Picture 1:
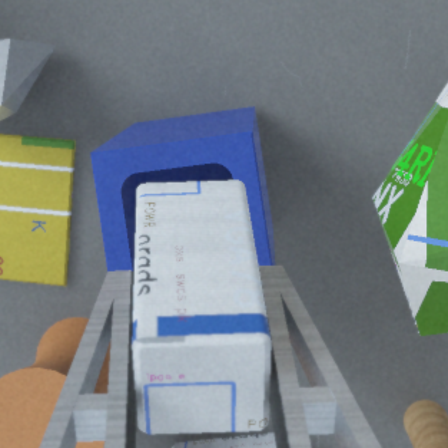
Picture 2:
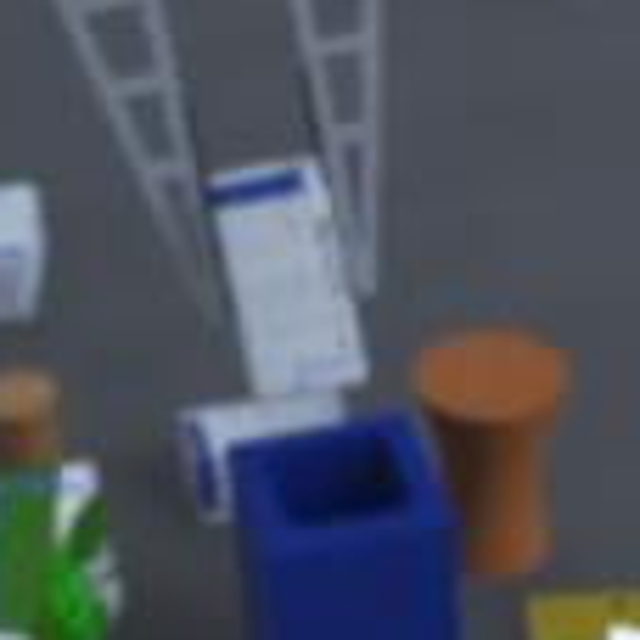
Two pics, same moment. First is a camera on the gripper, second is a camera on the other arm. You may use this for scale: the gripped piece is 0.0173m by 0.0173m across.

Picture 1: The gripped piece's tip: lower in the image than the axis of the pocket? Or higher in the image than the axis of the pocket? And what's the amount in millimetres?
higher, 5.7 mm

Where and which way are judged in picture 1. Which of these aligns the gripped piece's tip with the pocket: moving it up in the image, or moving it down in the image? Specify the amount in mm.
down, 5.7 mm

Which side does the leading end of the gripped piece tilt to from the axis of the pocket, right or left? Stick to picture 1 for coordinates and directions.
left

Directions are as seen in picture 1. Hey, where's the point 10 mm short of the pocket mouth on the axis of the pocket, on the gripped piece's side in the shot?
[177, 237]

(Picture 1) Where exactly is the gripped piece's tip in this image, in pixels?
[191, 222]

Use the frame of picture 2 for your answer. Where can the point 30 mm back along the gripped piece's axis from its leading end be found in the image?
[267, 191]

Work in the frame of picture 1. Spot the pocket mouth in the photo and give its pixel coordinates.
[182, 224]

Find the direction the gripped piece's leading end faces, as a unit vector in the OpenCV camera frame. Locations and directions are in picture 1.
[0.00, -0.44, 0.90]

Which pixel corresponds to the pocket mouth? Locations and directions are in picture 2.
[337, 479]

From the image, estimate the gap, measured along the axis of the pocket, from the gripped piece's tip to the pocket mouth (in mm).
22.9 mm

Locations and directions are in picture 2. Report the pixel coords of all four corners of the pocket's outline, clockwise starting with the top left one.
[258, 453], [384, 430], [419, 506], [288, 531]

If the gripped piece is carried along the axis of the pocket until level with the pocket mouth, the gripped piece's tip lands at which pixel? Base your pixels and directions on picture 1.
[201, 195]

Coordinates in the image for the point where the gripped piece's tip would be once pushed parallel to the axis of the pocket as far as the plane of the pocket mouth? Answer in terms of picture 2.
[318, 502]

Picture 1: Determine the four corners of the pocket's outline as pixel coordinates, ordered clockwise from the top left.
[118, 175], [230, 160], [247, 275], [134, 287]

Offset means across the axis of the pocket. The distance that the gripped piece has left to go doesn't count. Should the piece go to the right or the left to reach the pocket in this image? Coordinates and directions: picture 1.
The left

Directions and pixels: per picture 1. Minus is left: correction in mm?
-3.7 mm

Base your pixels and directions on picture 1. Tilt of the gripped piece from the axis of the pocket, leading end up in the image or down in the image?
up

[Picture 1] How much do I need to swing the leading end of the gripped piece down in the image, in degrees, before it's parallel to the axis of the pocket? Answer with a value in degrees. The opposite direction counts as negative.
26

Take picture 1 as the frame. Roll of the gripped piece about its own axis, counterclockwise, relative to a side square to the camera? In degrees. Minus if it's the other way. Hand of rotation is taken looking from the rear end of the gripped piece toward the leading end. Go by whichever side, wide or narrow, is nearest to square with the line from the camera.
-2

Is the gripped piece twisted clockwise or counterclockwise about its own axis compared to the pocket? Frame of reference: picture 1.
clockwise

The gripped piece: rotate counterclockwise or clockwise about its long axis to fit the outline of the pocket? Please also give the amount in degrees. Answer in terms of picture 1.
counterclockwise, 8°

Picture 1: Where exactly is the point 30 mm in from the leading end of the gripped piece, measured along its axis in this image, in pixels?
[201, 367]

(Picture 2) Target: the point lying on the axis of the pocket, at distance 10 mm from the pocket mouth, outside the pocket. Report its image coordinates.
[334, 430]

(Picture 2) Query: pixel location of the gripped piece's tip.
[309, 386]

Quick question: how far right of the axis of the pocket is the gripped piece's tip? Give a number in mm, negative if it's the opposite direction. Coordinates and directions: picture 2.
-3.4

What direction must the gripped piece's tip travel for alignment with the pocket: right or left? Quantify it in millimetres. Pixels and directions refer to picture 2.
right, 3.4 mm
